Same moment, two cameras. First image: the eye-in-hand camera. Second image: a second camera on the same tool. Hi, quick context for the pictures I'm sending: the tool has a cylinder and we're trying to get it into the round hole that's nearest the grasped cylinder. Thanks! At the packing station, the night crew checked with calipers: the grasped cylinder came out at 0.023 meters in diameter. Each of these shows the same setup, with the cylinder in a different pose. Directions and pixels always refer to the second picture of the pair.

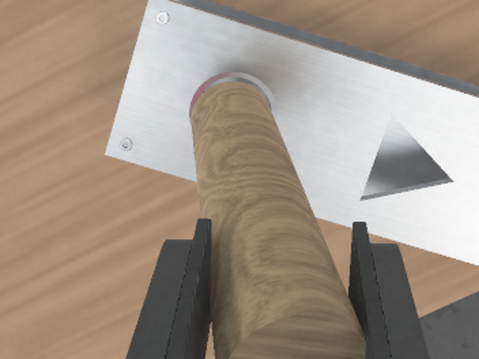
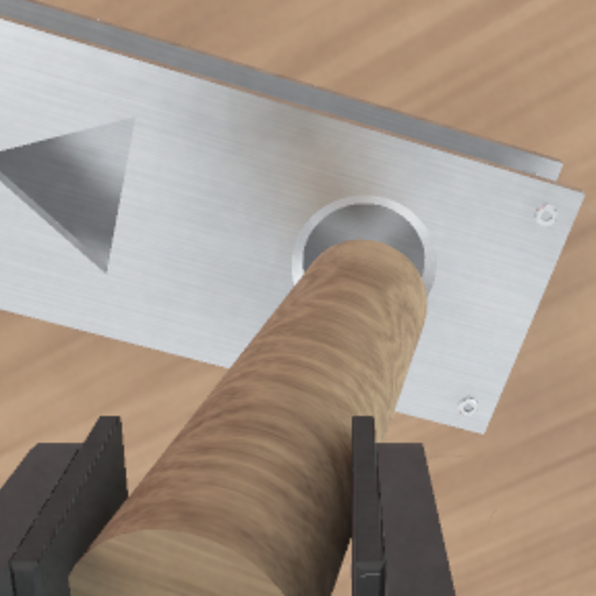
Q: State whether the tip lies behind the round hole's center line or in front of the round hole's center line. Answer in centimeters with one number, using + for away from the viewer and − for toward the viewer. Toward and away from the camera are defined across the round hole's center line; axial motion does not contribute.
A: 0.2
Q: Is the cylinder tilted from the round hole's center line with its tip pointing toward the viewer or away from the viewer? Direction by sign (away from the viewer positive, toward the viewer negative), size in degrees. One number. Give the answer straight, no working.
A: 5.3
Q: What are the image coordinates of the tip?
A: [363, 302]

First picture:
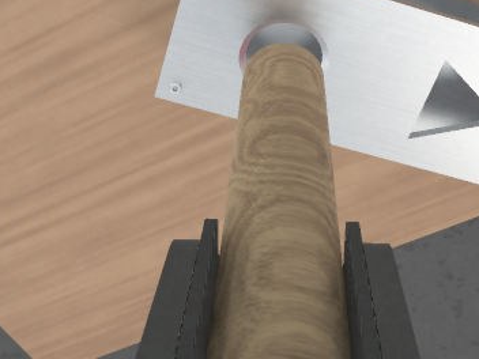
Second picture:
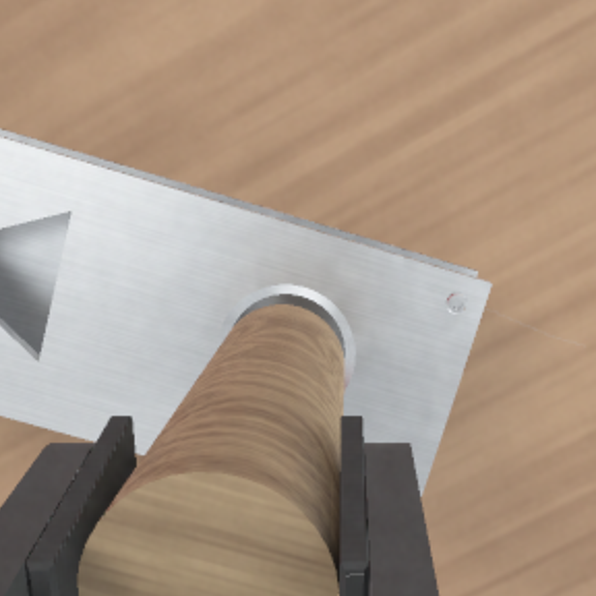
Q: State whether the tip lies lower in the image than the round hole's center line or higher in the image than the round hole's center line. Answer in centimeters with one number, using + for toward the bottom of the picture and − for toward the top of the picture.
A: 0.0
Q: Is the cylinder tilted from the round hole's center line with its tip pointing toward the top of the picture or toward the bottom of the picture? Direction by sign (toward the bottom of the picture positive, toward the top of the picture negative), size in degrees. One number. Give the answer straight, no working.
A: -0.1
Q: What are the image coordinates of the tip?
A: [282, 366]

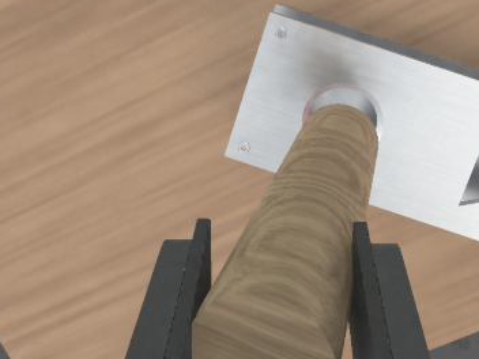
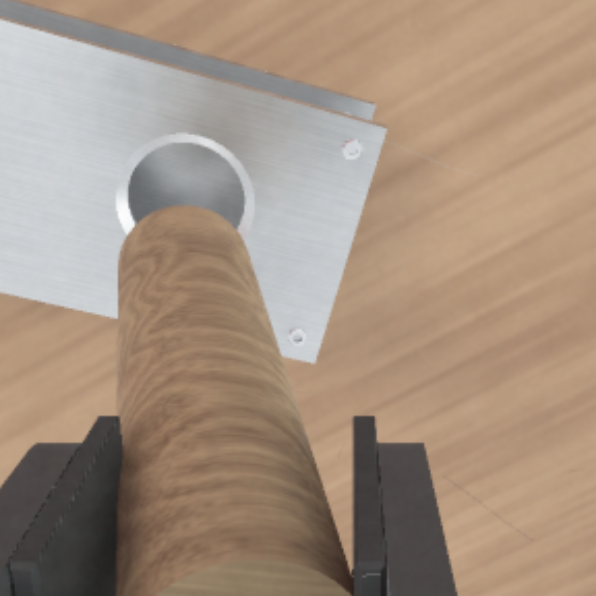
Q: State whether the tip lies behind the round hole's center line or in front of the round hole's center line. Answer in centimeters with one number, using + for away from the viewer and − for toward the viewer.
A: 0.3
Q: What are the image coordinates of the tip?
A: [185, 269]

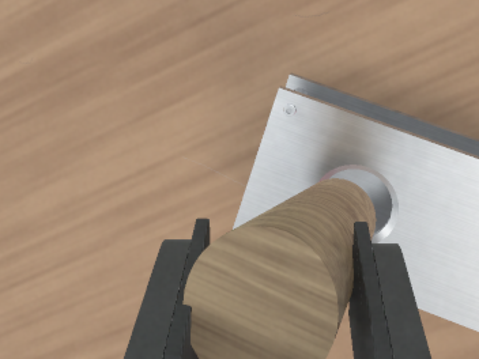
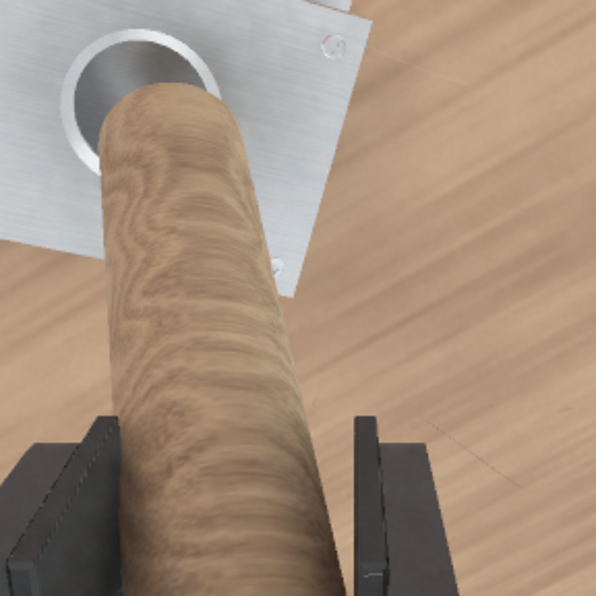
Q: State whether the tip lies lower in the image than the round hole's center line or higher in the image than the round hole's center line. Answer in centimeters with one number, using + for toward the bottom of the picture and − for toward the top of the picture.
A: 0.2
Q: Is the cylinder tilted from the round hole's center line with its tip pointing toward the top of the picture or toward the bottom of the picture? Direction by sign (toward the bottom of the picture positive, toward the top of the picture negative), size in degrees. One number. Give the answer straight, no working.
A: -16.3
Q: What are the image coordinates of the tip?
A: [172, 148]
